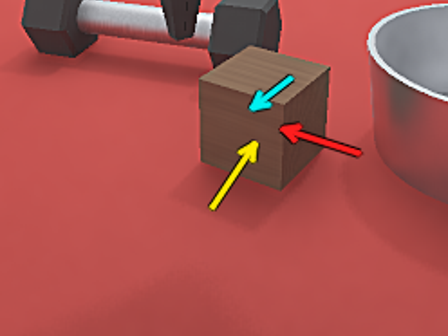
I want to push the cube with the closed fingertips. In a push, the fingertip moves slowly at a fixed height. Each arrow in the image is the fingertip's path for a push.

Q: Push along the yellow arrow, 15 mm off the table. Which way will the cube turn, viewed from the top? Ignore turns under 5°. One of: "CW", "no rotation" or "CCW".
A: no rotation
